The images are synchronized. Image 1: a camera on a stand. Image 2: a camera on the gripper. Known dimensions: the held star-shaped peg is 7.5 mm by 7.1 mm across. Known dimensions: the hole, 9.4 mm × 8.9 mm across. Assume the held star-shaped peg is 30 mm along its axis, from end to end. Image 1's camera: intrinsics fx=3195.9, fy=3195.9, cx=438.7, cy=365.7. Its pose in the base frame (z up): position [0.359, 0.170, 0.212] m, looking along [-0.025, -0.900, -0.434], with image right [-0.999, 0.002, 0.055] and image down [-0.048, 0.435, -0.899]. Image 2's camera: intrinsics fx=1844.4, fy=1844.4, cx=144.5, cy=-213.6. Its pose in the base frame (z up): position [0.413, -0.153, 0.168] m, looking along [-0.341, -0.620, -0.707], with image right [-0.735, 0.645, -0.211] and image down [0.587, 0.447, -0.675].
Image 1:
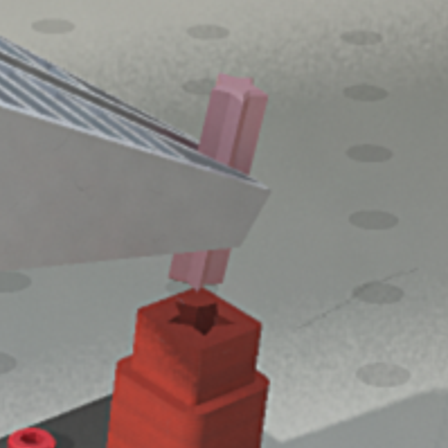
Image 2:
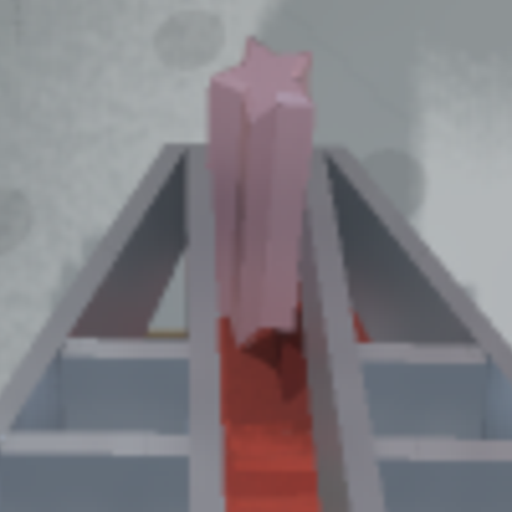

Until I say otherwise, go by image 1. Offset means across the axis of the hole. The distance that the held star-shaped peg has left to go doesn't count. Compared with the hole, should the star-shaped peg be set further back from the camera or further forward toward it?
Further forward
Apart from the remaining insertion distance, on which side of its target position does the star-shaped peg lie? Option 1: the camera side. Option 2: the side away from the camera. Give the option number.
2
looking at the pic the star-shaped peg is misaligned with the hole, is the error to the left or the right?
to the left
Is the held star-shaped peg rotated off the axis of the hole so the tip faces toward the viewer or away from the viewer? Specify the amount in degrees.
away, 1 degree
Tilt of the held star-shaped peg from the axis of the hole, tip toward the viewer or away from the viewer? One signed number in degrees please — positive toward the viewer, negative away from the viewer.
-1
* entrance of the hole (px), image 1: (199, 317)
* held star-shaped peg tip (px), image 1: (193, 278)
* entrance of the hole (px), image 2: (301, 348)
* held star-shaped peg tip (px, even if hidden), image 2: (251, 306)
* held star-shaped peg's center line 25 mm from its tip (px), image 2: (264, 116)
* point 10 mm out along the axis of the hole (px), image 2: (297, 286)
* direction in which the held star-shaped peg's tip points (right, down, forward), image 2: [0.00, 0.72, 0.69]
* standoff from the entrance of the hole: 0.35 cm
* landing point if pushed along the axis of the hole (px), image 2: (253, 327)
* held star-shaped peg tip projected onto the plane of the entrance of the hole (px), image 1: (190, 301)
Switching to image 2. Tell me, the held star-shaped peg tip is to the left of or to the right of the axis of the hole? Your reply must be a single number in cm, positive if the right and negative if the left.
-0.37
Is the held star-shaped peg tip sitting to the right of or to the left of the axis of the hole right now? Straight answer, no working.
left
